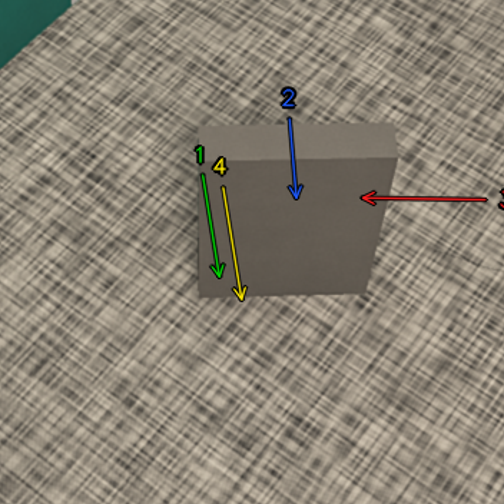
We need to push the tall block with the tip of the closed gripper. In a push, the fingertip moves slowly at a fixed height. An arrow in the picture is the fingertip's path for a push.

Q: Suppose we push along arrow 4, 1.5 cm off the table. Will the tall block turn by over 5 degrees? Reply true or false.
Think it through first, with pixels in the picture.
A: The push goes from (223, 187) to (241, 299).
In the picture, it goes mostly down.
The center of mass is at (288, 216). Projected to the push's height, it's at (283, 258).
The push's line passes left of the center of mass.
Pushing down, left of the center of mass, turns it counterclockwise.
Answer: true
